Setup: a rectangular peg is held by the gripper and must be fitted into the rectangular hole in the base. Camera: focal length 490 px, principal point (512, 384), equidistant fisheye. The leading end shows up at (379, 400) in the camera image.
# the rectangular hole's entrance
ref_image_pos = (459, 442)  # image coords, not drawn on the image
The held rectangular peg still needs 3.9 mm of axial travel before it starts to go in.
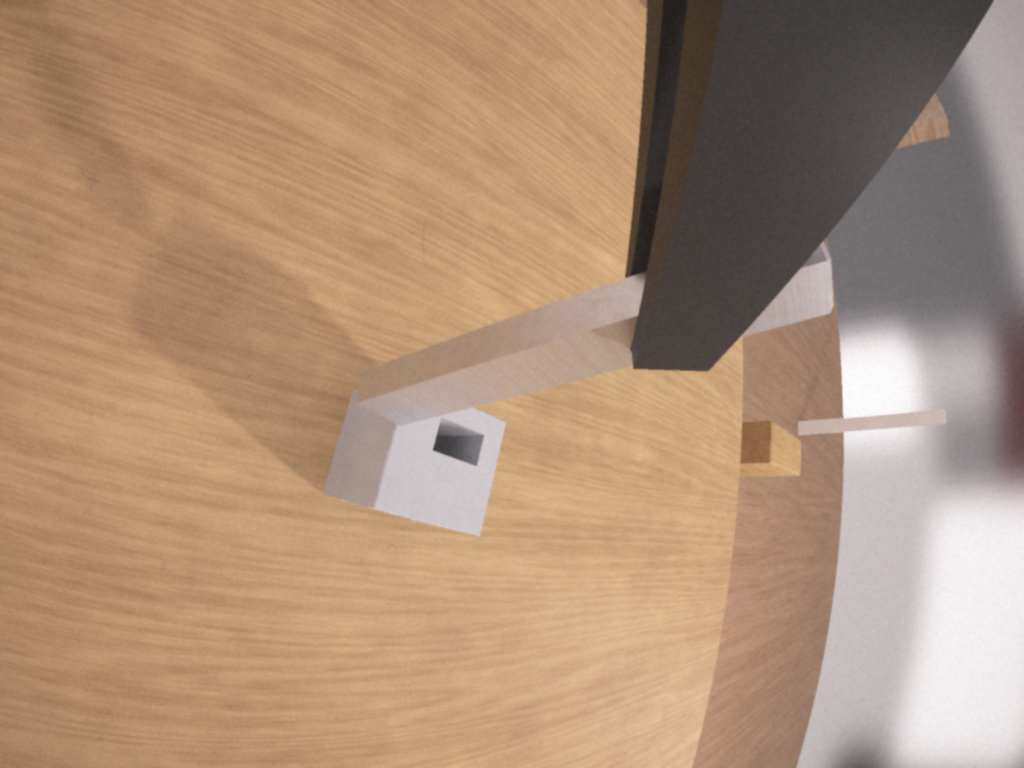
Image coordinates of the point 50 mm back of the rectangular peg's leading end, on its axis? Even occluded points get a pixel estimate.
(572, 341)
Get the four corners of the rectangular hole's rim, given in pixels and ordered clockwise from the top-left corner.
(441, 417), (484, 435), (476, 466), (432, 450)
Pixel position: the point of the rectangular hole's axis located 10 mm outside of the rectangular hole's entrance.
(482, 442)
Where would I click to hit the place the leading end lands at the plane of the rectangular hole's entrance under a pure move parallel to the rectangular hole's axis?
(372, 401)
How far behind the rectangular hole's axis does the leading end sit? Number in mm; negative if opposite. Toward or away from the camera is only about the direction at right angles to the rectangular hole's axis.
-25.0
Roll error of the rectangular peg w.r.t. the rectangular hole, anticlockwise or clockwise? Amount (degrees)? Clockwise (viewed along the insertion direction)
clockwise, 1 deg
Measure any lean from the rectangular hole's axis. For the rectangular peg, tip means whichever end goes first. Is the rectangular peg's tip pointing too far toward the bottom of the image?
Yes
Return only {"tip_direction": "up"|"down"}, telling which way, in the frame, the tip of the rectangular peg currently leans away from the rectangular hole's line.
{"tip_direction": "down"}
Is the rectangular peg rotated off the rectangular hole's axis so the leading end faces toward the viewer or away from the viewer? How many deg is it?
toward, 18 deg
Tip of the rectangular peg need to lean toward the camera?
No
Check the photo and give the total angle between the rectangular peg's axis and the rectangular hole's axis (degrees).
19 deg
